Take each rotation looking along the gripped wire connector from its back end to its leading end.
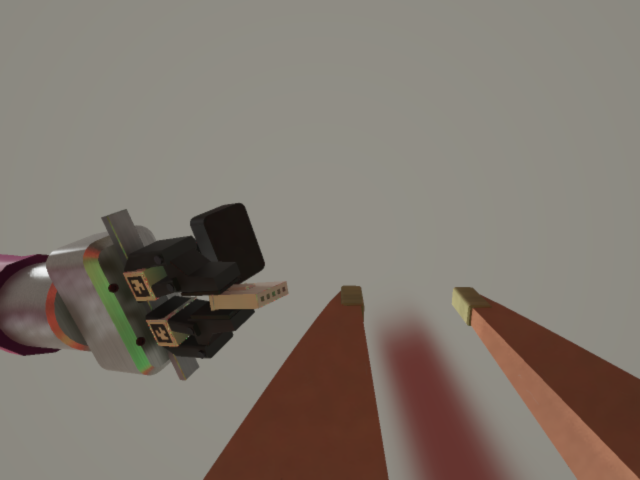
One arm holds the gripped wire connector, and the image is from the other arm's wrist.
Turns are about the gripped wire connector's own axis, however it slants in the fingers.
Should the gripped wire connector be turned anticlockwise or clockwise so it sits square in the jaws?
clockwise
